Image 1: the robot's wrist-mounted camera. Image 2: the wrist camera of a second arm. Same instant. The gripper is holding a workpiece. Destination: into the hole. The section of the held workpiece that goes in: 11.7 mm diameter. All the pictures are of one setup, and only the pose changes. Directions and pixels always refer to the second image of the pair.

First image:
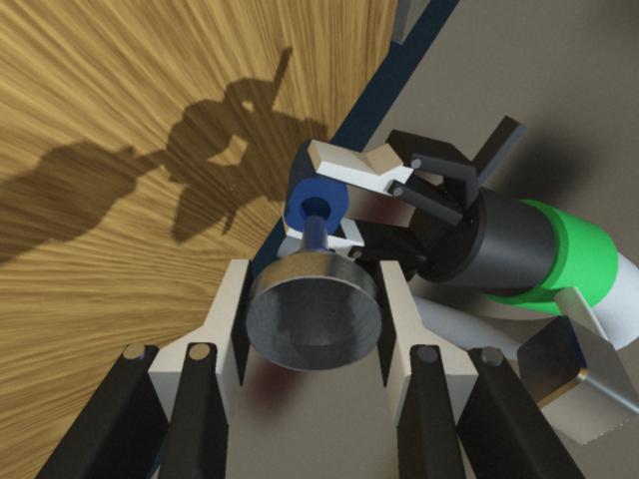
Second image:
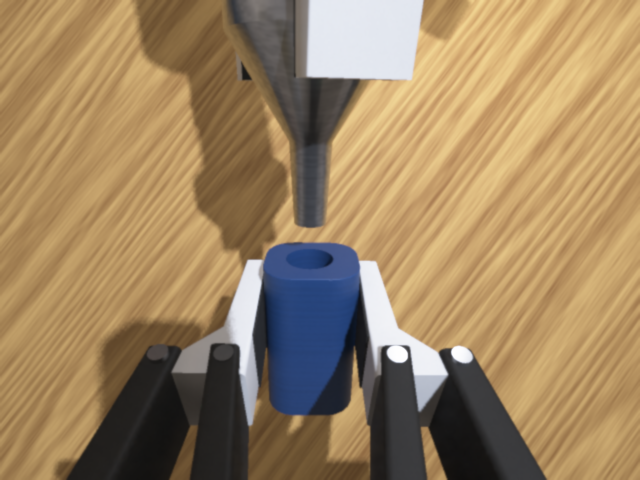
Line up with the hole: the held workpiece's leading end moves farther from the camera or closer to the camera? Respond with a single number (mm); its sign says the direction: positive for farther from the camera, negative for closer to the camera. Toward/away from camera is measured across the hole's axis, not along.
0.0

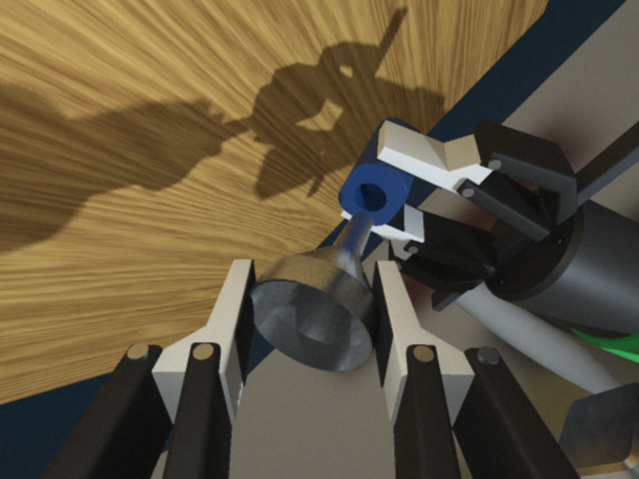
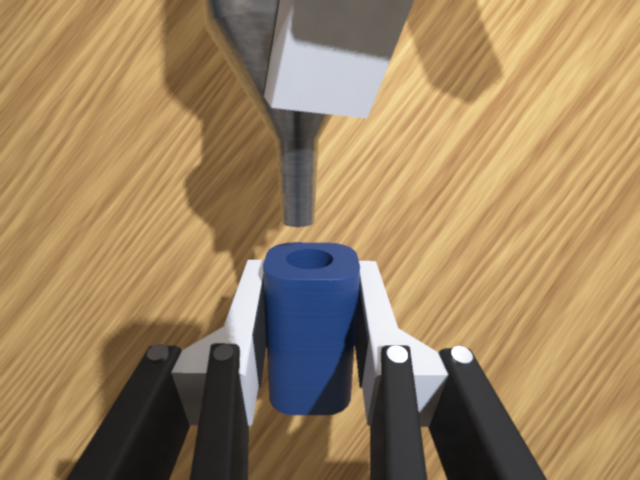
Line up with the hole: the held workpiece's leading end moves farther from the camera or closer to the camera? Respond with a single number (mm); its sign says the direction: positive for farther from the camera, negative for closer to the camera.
1.6
